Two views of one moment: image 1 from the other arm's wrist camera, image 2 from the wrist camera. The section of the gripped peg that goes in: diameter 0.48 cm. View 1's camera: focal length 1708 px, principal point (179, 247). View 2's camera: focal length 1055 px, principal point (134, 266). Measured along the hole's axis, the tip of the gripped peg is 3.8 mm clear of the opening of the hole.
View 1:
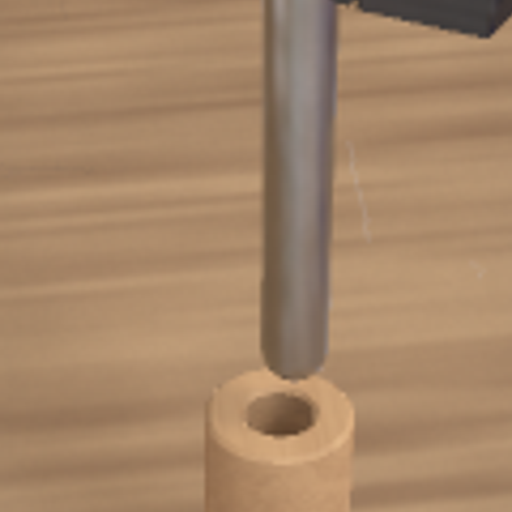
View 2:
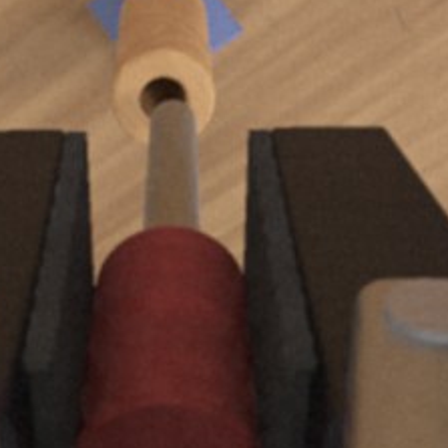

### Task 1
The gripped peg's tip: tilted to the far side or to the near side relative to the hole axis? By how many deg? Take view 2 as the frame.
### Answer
1 deg to the far side
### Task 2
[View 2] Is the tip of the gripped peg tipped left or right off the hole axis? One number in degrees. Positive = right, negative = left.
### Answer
1
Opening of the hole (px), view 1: (279, 411)
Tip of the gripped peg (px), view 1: (293, 374)
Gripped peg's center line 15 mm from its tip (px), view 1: (297, 195)
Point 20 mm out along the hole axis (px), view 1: (284, 178)
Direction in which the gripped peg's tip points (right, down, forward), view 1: [0.02, 0.85, 0.53]
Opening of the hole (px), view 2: (163, 101)
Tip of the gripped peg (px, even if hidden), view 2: (173, 115)
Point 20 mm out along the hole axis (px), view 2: (162, 186)
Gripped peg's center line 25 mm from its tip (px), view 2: (171, 230)
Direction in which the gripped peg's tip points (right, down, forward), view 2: [0.04, -0.50, 0.86]
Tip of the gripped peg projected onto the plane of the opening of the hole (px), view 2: (173, 100)
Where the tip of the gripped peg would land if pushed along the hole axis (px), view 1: (292, 415)
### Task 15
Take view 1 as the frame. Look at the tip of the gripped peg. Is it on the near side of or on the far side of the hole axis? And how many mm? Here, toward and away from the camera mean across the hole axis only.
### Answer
0.5 mm to the near side
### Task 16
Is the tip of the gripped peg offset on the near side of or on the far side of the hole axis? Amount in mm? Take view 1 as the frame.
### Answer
0.5 mm to the near side
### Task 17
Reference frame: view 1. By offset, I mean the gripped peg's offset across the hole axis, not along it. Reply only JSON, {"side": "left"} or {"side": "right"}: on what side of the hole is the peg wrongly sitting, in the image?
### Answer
{"side": "right"}
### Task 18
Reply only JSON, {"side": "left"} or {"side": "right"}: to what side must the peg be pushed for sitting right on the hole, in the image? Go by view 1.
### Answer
{"side": "left"}
